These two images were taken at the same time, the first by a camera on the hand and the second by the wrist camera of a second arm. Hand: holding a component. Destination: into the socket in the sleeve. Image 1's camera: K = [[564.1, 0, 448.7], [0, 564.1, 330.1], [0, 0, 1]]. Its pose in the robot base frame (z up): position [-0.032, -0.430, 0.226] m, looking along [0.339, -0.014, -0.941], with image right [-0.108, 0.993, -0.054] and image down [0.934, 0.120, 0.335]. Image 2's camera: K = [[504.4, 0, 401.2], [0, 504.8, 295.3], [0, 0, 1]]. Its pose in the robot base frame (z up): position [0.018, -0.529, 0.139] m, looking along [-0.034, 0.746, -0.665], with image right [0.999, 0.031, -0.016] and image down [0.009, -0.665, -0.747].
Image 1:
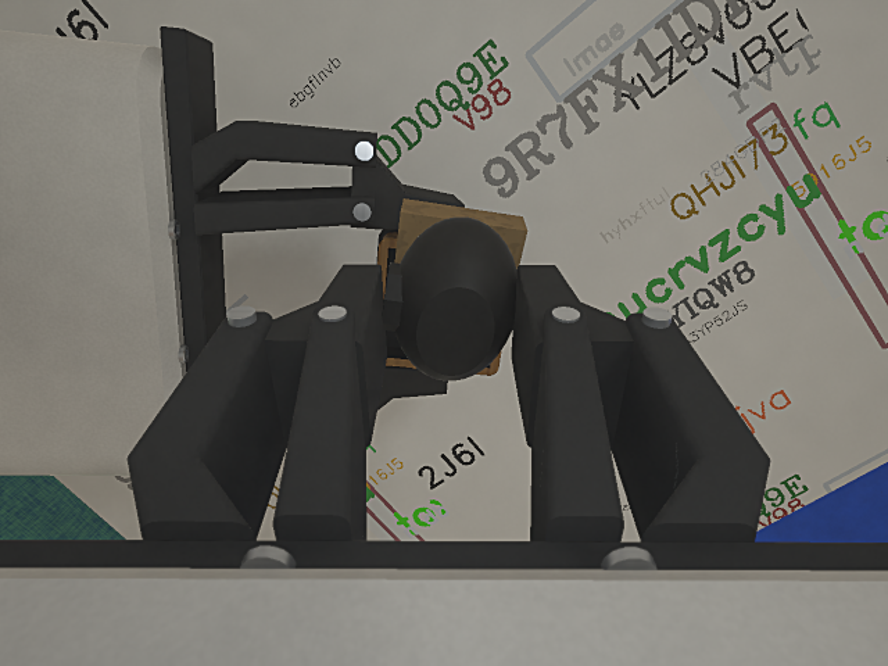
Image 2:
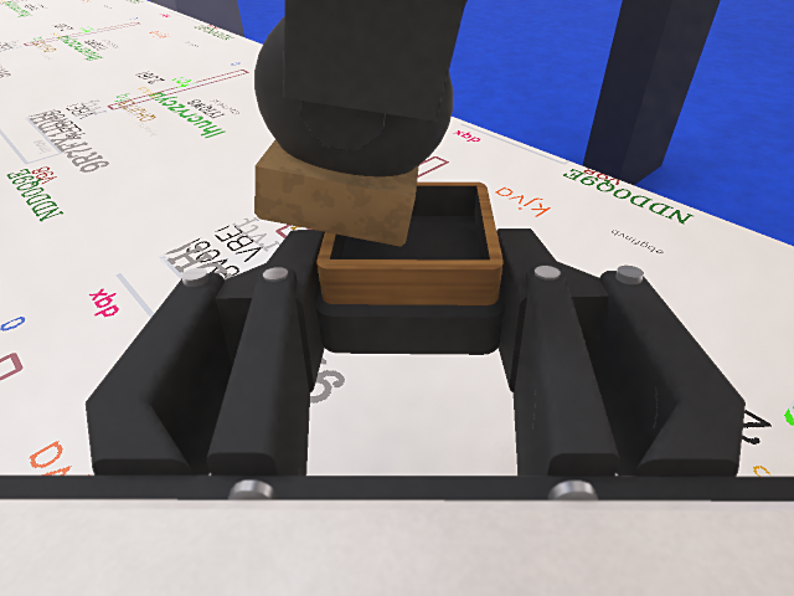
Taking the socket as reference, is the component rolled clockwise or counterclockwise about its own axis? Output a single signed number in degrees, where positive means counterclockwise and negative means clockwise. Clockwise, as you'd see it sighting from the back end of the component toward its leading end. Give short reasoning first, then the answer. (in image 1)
Across its leading end, its midline runs from x=400, y=252 to x=507, y=267
Matched to the socket, that would run from x=400, y=254 to x=507, y=265
So it's rolled about 3° clockwise
Answer: -3
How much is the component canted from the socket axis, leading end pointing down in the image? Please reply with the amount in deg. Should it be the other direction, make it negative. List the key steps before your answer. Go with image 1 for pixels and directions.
Leading end at x=454, y=260
30 mm back along its center line: x=455, y=317
If it were straight, that would be at x=454, y=291
The difference has a component of 26.4 px down in the image
At about 4.5 px/mm, that's 26.4 / 4.5 = 5.9 mm
Its back end leans asin(5.9 / 30) = 11° that way, so its leading end points up in the image
Answer: -11
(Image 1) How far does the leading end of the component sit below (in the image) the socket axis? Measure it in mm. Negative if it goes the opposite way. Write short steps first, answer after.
Leading end at x=454, y=260, socket at x=441, y=310
Gap along the axis ≈ 3.4 mm
Pushed straight in, it lands at x=454, y=257
Its miss has a component of 52.7 px up in the image
Scale that way ≈ 3.58 px/mm
Offset = 52.7 / 3.58 = 14.7 mm
Answer: -14.7
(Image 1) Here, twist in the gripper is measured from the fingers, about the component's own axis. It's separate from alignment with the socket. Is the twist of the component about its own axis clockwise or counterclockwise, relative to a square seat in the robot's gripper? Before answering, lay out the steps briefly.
Across its leading end, its midline runs from x=400, y=252 to x=507, y=267
Square in the fingers, that would run from x=400, y=260 to x=508, y=260
So it's rolled about 9° clockwise
Answer: Clockwise
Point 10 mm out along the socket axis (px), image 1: x=440, y=321
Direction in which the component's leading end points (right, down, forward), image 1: [0.00, -0.51, 0.86]
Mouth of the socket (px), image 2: x=410, y=218
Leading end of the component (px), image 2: x=342, y=200
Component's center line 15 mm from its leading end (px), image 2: x=350, y=134
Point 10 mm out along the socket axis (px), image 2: x=410, y=176
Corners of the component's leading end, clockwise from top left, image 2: x=294, y=162, x=409, y=185, x=400, y=246, x=259, y=219
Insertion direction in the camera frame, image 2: [0.02, 0.78, 0.63]
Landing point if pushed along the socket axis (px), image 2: x=344, y=214
